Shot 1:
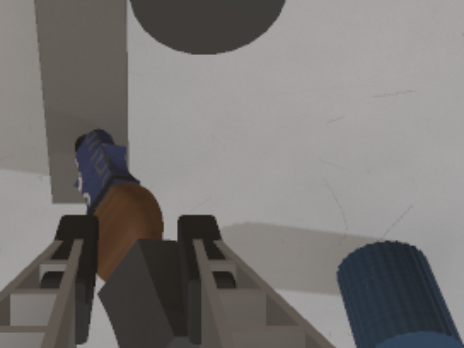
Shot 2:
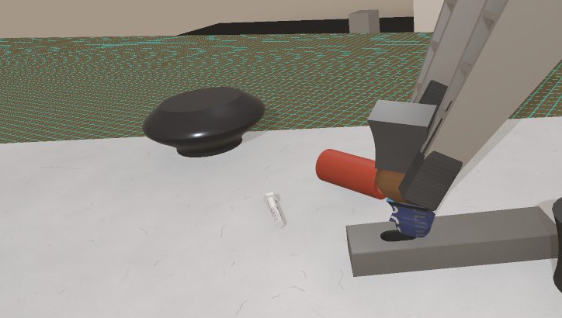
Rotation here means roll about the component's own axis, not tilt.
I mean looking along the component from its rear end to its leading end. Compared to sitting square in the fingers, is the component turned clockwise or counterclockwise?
clockwise
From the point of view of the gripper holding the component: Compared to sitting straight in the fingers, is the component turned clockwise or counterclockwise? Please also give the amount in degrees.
clockwise, 30°
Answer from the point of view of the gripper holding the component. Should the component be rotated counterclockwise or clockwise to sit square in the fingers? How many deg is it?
counterclockwise, 30°
